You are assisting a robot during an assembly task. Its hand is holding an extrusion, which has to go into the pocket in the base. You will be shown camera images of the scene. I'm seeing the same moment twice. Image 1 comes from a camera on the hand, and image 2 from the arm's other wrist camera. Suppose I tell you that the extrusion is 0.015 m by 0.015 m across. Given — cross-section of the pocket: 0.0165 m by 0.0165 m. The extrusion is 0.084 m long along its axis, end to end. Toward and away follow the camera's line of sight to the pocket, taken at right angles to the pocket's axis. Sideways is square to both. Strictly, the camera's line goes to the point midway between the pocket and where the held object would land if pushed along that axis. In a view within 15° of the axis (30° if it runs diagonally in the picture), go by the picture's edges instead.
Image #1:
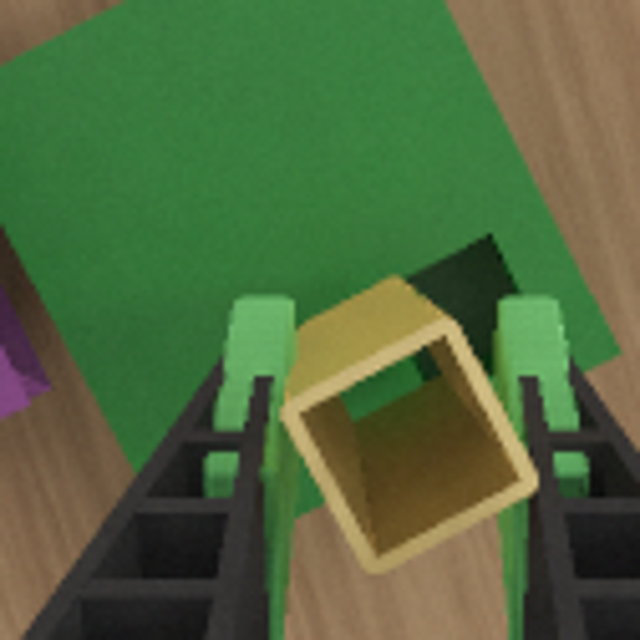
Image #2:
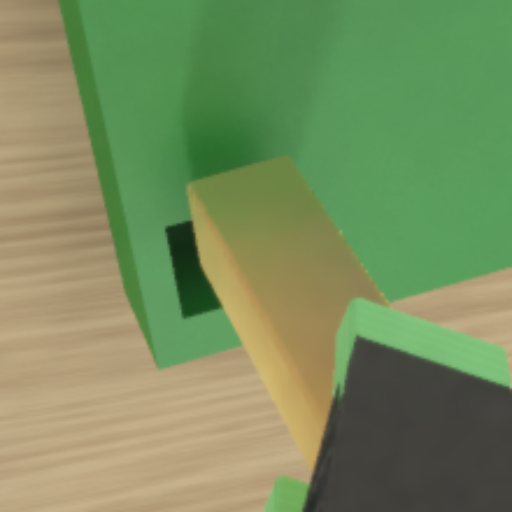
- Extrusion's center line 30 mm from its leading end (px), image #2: (322, 340)
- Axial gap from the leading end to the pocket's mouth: 7.3 mm
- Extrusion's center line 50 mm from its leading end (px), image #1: (391, 397)
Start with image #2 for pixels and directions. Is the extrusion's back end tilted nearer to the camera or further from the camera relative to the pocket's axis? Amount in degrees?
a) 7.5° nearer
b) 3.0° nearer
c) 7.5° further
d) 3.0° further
d
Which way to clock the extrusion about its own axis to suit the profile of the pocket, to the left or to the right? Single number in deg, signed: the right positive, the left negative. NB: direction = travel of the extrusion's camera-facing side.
0.9
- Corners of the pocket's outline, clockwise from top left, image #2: (164, 227), (274, 197), (287, 289), (182, 319)
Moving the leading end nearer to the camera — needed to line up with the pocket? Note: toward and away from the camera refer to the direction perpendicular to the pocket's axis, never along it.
No
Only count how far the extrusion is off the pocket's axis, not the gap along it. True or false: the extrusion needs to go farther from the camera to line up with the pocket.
True
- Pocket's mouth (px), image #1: (463, 319)
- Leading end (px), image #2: (245, 213)
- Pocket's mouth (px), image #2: (228, 259)
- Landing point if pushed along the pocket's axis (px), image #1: (374, 346)
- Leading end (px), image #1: (374, 353)
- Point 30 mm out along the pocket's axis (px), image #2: (292, 376)
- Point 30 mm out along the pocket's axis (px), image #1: (476, 346)
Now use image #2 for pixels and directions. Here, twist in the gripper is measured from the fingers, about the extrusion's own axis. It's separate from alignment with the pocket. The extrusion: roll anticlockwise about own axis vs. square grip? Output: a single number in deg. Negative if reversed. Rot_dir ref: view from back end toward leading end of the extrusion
28.0
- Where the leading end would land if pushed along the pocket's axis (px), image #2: (230, 187)
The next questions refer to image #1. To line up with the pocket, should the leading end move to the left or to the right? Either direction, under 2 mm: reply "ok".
Right
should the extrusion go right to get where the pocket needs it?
yes
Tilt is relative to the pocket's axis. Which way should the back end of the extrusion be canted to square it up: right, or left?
It should be canted left.
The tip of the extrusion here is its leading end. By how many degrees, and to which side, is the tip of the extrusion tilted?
2.1° to the left
